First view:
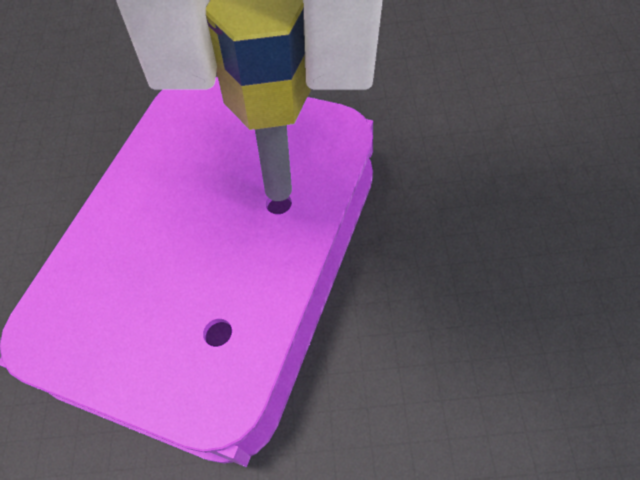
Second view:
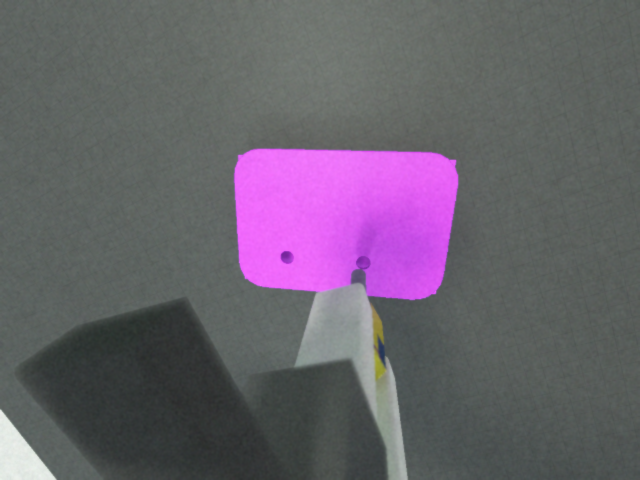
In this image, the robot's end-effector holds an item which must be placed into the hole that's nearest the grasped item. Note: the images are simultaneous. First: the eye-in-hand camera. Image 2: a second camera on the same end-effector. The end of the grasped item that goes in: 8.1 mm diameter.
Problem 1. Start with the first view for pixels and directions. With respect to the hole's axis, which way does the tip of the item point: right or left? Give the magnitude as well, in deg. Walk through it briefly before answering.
Tip at (278, 190)
50 mm back along its center line: (262, 64)
If it were straight, that would be at (244, 59)
The difference has a component of 16.6 px right
At about 4.62 px/mm, that's 16.6 / 4.62 = 3.6 mm
Its tail end leans asin(3.6 / 50) = 4° that way, so its tip points left
=> 4 deg left
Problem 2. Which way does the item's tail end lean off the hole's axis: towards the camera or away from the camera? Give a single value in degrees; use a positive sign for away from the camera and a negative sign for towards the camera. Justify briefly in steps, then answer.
If it were straight, the item would be seen about 36° from end-on
It's seen about 33° from end-on
Its tail end leans 36 - 33 = 3° towards the camera, so its tip points away from the camera
=> -3
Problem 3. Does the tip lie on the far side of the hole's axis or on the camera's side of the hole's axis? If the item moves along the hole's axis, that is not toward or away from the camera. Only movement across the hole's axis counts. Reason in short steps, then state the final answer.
The first view: tip at (278, 190), hole at (278, 203)
The second view: tip at (358, 274), hole at (363, 262)
Let g be the gap along the axis, d the offset away from the first view's camera, and s the offset to the right in the first view
s ≈ 0.9 mm
In the first view it looks 3.7 mm out along the axis: 0.57 g + 0.82 d = 3.7
In the second view it looks 6.6 mm out along the axis: 0.35 g - 0.47 d + 0.81 s = 6.6
Solving: g = 11.8 mm, d = -3.7 mm
=> camera's side
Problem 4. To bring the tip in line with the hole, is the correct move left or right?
left
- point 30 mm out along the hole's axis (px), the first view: (262, 142)
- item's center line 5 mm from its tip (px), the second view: (358, 279)
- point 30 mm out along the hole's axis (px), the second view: (363, 284)
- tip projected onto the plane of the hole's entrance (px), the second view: (358, 267)
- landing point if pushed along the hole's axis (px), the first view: (284, 211)
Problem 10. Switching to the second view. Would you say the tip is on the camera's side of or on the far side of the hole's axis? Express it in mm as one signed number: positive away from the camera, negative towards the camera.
2.7
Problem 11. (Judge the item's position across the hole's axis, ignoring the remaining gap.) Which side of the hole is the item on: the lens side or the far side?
the far side
